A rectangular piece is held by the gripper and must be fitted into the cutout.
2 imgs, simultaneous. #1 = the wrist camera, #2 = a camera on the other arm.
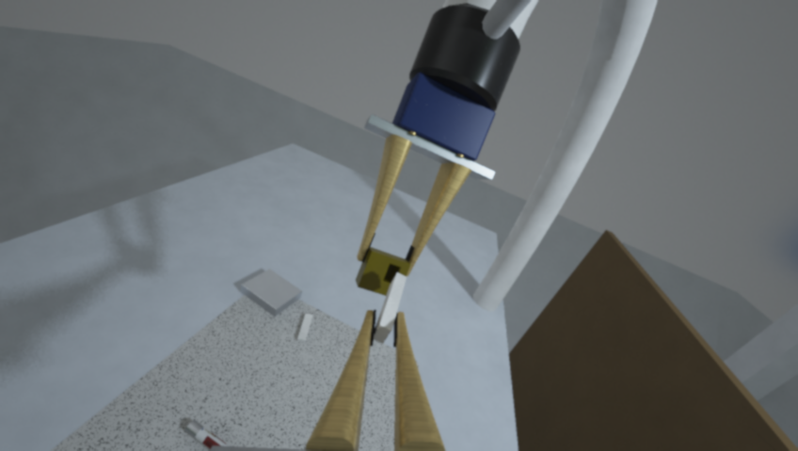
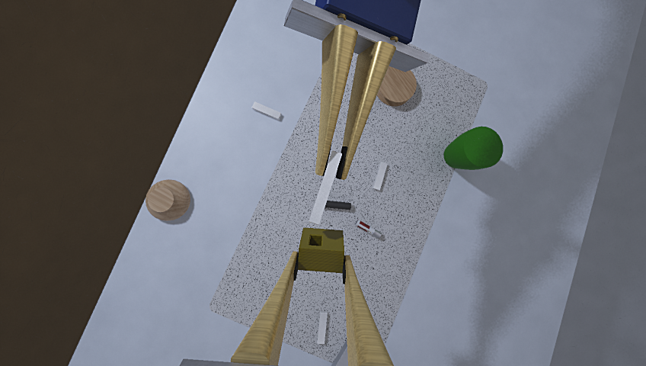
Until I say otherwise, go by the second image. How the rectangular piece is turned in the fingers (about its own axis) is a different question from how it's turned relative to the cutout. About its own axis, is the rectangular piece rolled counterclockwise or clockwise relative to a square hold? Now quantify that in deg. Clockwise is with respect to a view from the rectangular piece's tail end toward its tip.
21 deg clockwise
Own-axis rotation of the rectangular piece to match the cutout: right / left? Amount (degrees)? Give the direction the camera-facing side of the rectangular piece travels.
2 deg right
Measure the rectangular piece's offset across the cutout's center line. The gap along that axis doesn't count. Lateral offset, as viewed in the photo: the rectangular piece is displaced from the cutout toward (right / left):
Left
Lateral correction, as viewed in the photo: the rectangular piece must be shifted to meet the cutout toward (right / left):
Right
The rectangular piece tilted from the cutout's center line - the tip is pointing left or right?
left
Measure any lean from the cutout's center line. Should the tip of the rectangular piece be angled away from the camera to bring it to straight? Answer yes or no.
yes
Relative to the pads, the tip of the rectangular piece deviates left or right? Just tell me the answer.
left
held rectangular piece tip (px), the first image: [398, 280]
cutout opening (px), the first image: [391, 274]
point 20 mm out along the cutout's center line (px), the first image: [398, 283]
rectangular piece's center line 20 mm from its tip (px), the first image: [391, 301]
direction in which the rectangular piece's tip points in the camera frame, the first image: [0.17, -0.42, 0.89]
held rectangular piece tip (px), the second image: [314, 223]
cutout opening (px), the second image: [315, 239]
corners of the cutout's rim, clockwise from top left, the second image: [310, 234], [322, 235], [321, 245], [309, 244]
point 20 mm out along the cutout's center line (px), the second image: [317, 211]
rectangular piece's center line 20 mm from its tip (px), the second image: [324, 192]
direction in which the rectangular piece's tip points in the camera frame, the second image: [-0.31, 0.95, -0.09]
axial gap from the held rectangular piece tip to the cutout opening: 11.7 mm
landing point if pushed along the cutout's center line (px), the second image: [313, 239]
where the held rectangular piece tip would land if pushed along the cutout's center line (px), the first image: [394, 275]
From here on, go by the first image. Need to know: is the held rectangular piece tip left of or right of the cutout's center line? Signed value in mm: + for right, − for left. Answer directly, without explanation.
1.6
